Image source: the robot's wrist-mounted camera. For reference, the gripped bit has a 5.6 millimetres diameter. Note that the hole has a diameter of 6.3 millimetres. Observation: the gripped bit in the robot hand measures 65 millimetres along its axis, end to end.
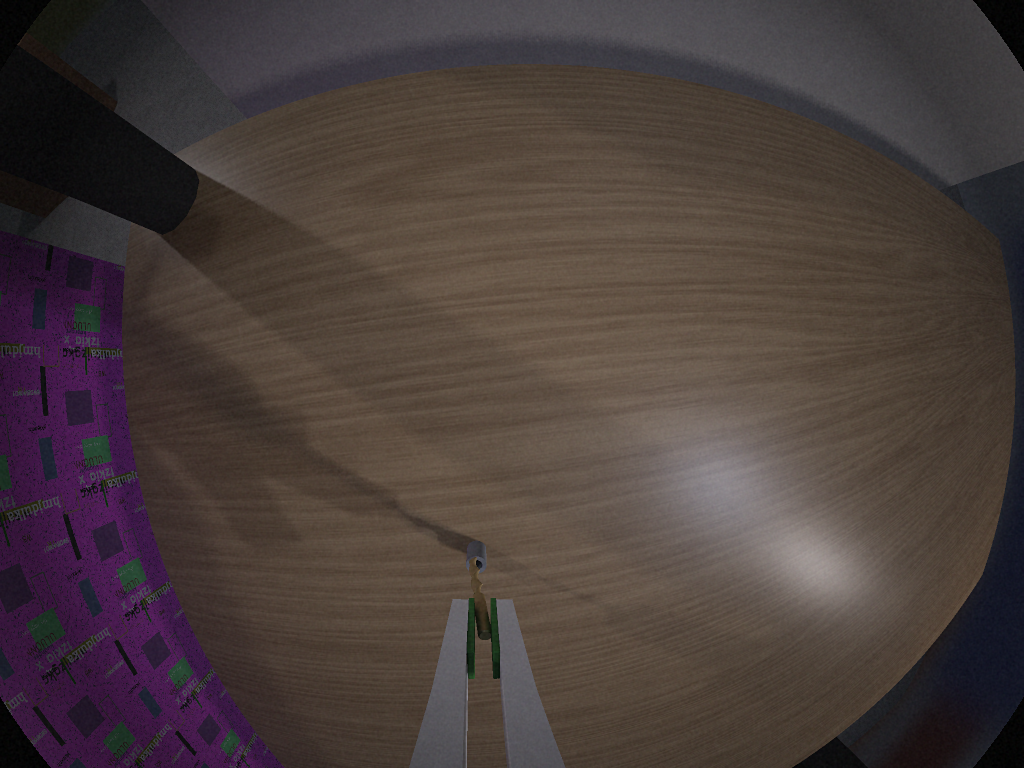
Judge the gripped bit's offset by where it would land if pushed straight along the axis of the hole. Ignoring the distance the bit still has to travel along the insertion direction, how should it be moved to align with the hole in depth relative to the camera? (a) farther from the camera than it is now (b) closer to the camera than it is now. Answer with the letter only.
a

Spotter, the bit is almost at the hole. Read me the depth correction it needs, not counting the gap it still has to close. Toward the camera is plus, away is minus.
-4 mm

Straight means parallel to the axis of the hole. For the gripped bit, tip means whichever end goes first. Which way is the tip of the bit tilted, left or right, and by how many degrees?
Left, 5 degrees

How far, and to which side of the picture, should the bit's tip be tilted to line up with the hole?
5° to the right

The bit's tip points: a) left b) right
a

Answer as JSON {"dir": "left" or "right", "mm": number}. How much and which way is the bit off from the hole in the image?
{"dir": "left", "mm": 2}
